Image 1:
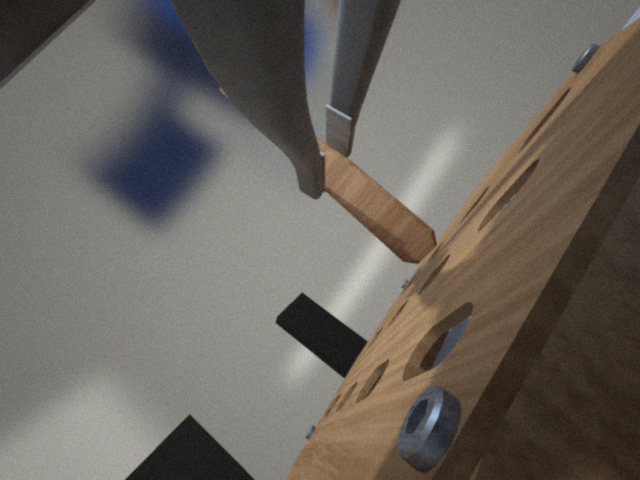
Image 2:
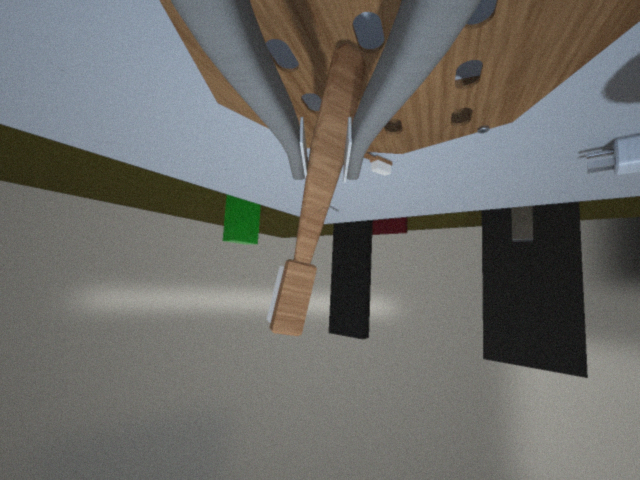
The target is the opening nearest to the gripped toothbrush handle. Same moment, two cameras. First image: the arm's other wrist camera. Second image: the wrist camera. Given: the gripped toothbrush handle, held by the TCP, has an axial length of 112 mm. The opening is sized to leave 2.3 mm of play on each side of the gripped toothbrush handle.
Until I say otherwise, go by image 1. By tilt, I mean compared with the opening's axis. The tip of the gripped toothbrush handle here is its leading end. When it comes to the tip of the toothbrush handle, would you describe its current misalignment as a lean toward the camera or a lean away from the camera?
Toward

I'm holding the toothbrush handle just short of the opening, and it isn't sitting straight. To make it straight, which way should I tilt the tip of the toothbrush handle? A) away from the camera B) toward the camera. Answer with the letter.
A

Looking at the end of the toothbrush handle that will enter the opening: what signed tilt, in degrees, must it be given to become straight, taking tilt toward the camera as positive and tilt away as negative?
-3.0°

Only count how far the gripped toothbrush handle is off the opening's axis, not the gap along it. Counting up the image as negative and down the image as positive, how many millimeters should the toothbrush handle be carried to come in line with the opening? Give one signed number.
+4.7 mm

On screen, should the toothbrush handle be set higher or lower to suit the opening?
lower

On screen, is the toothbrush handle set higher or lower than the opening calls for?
higher

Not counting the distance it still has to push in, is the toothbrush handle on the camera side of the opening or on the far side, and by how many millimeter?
On the far side, 4.9 mm.

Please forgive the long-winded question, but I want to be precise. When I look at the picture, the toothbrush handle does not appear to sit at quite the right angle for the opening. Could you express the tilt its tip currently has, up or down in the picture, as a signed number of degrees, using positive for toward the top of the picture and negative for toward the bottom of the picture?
-9.6°
